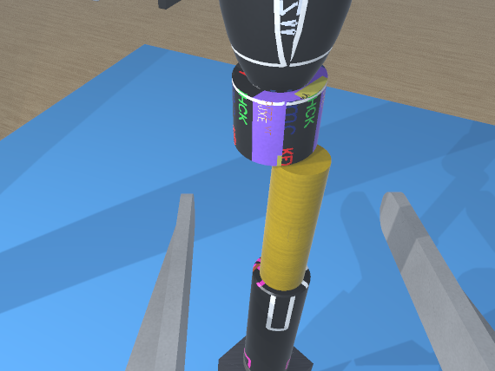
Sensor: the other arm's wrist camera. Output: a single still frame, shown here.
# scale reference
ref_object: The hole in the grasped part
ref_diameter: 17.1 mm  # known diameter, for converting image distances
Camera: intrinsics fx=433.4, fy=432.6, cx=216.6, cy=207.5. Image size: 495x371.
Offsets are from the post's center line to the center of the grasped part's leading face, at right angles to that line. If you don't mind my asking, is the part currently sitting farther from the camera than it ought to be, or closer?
farther
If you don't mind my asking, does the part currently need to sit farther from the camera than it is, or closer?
closer
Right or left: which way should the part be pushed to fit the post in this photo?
It should be pushed to the right.
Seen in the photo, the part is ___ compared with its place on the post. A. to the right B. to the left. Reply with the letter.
B
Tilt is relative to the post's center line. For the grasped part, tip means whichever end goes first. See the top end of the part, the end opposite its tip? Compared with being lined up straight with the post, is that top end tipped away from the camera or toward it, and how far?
Toward the camera, 5 degrees.
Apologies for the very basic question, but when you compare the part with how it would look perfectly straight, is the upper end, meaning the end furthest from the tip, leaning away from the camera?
No
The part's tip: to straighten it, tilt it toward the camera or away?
Toward, by 5°.
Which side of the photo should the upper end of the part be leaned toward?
The right.
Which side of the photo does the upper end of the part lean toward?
The left.
